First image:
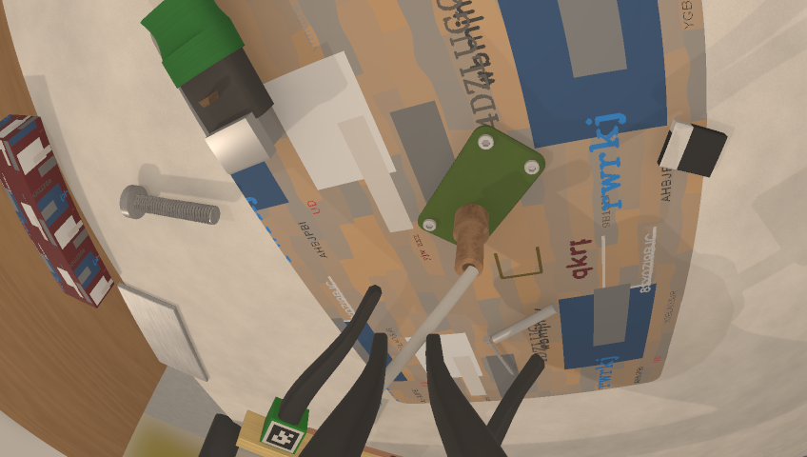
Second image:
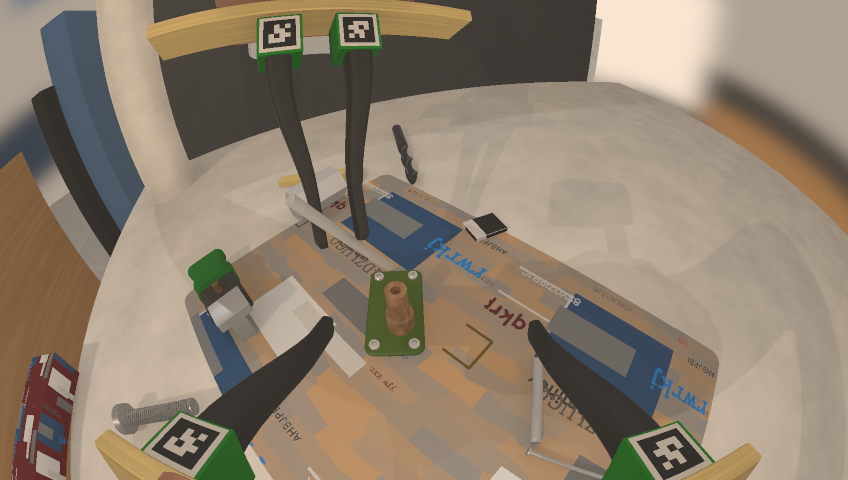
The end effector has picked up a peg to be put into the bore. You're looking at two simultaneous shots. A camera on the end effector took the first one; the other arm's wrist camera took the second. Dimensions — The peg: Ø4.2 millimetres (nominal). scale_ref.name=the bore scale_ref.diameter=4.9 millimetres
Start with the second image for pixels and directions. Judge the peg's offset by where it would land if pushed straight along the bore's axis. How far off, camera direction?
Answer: 8 mm too far from the camera.
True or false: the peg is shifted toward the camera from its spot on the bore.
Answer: False
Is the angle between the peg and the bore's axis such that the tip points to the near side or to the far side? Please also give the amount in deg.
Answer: Far side, 19.0°
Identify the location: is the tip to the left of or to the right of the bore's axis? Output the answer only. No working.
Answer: Left
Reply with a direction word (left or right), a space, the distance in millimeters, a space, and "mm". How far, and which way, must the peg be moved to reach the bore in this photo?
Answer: right 1 mm
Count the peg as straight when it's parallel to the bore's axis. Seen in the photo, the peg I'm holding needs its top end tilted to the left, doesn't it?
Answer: No
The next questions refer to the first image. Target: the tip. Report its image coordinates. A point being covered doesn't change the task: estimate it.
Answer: (473, 270)
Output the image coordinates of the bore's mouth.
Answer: (468, 268)
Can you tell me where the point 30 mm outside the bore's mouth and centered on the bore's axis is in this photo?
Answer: (463, 336)
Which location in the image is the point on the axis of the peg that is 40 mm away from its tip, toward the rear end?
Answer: (400, 361)
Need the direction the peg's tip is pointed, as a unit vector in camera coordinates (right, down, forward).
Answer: [0.62, -0.64, 0.46]
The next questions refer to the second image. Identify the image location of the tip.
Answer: (389, 266)
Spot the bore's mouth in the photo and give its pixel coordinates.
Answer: (395, 289)
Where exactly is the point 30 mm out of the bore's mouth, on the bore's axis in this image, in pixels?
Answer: (387, 242)
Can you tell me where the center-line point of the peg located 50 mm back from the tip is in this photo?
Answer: (319, 219)
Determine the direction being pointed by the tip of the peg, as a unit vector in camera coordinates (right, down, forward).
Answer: [0.37, 0.38, 0.85]
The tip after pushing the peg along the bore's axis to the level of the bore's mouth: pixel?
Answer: (391, 277)
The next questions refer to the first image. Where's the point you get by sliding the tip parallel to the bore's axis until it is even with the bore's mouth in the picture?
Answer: (474, 253)
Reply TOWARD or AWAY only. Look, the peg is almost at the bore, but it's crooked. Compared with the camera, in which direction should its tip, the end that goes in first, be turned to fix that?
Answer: AWAY
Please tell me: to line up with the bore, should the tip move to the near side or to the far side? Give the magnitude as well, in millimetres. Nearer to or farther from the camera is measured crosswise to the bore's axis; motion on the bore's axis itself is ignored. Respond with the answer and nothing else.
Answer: Far side, 8 mm
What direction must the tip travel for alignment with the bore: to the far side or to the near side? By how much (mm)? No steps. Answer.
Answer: Far side, 8 mm
